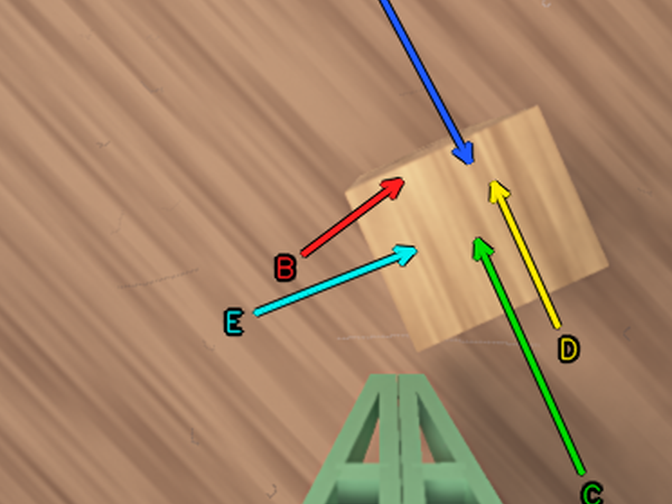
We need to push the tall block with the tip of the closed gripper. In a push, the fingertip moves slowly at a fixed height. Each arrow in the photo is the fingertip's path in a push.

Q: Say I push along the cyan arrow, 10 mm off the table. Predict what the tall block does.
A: It slides, and turns counterclockwise by about 20° (seen from above).
